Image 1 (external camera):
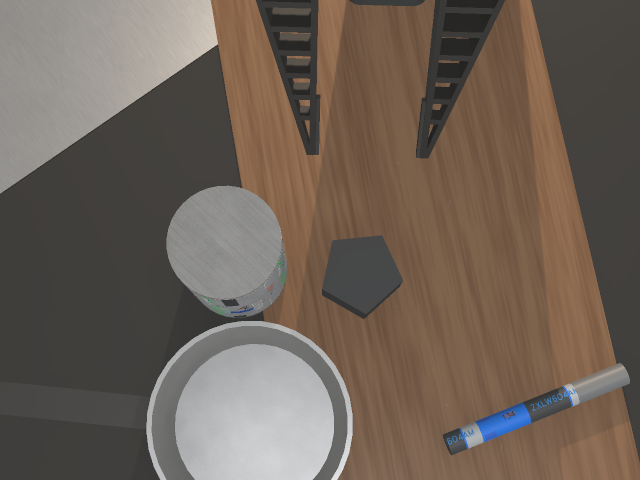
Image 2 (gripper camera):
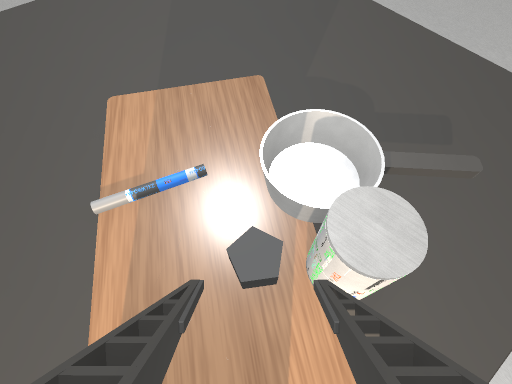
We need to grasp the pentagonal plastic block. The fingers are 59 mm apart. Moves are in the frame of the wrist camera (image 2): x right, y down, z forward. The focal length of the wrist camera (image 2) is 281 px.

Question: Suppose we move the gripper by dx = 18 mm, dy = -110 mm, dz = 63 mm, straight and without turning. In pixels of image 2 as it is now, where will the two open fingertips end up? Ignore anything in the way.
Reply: (243, 113) and (320, 113)

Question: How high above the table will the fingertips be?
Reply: 151 mm

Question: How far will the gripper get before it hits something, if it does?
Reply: All the way

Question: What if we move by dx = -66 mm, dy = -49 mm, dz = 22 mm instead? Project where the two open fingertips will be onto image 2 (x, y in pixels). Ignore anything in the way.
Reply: (104, 193) and (199, 193)

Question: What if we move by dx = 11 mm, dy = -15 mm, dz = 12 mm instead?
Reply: (227, 251) and (328, 251)

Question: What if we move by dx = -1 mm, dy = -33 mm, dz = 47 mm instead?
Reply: (215, 216) and (298, 216)

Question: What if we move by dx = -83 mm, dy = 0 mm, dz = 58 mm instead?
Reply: (107, 258) and (185, 258)

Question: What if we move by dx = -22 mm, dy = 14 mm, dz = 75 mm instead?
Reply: (194, 270) and (267, 270)

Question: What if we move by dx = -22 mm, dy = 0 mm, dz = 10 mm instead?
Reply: (168, 278) and (271, 278)

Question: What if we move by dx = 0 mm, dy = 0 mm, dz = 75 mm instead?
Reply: (221, 253) and (294, 253)

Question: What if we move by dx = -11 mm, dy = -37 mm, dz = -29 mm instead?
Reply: (166, 220) and (301, 220)
